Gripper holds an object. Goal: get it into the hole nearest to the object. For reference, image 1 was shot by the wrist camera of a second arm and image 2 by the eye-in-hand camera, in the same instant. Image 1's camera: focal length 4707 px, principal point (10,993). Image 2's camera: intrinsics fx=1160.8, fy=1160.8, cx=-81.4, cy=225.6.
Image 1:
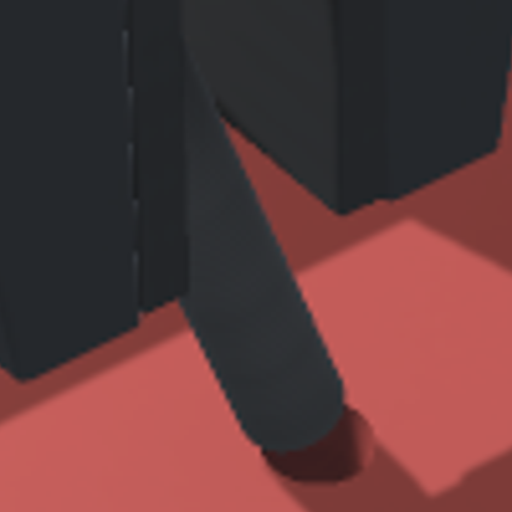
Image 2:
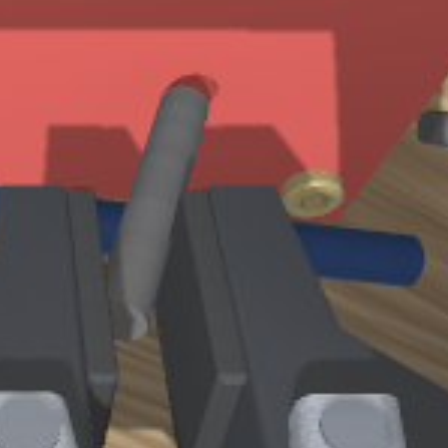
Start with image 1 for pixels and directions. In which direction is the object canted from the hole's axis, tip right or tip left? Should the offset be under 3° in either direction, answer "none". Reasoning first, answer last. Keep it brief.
Tip at (292,406)
10 mm back along its center line: (224,263)
If it were straight, that would be at (306,239)
The difference has a component of 80.2 px left
At about 24.44 px/mm, that's 80.2 / 24.44 = 3.3 mm
Its rear end leans asin(3.3 / 10) = 19° that way, so its tip points right
Answer: Right
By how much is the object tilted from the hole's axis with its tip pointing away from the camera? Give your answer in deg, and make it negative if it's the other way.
7
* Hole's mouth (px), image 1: (317,440)
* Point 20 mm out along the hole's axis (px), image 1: (349,99)
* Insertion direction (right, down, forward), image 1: [-0.01, 0.58, 0.81]
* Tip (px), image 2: (184,106)
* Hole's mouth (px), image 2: (191,91)
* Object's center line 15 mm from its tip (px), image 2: (152,211)
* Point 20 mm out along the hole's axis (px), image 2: (219,261)
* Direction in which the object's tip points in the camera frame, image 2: [0.34, -0.69, 0.64]
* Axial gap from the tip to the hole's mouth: 2.3 mm
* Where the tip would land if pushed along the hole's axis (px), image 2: (181,87)
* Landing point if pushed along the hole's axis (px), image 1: (288,443)
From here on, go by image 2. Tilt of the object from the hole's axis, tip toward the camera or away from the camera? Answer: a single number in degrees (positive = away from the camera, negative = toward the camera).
13
